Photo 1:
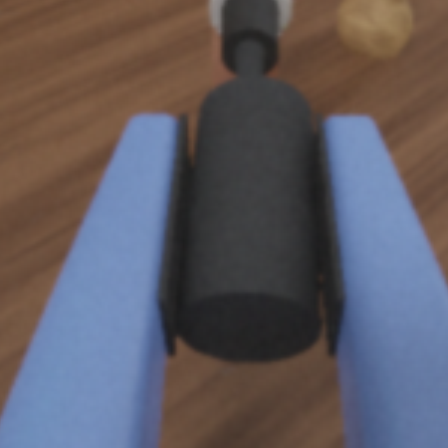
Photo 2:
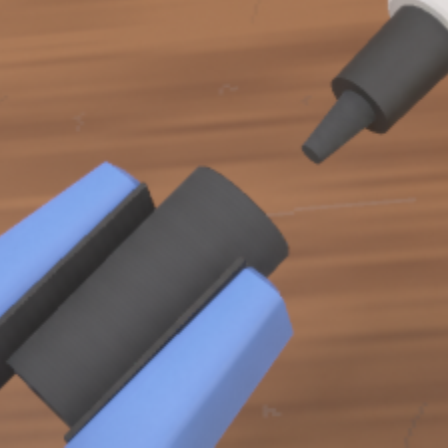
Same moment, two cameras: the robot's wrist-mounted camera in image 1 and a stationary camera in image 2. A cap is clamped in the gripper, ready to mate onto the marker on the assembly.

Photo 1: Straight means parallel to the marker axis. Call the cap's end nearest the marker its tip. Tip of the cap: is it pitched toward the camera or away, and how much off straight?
Toward, 5°
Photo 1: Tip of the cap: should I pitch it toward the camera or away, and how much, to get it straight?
Away, 5°
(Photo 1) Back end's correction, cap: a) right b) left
a
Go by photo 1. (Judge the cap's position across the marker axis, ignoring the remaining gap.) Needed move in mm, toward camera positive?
-3.9 mm
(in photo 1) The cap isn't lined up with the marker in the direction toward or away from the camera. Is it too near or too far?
Too near
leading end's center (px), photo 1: x=255, y=118
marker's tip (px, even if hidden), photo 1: x=249, y=87
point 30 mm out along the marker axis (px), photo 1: x=248, y=225
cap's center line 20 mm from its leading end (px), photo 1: x=251, y=231
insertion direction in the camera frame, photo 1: [-0.02, -0.61, 0.79]
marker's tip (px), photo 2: x=310, y=154
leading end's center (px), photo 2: x=244, y=209
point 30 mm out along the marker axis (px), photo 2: x=152, y=314
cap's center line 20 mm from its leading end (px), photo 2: x=133, y=324
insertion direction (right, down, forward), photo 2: [0.68, -0.62, 0.40]
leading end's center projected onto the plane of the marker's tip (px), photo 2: x=311, y=141
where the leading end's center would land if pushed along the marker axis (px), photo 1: x=255, y=67
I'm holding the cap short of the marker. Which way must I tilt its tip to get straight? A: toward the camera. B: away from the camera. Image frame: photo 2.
B
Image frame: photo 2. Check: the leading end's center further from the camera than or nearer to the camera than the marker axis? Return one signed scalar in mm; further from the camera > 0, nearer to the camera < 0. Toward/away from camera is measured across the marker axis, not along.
-3.8
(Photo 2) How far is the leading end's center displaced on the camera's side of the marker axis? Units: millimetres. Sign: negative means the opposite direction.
+3.8
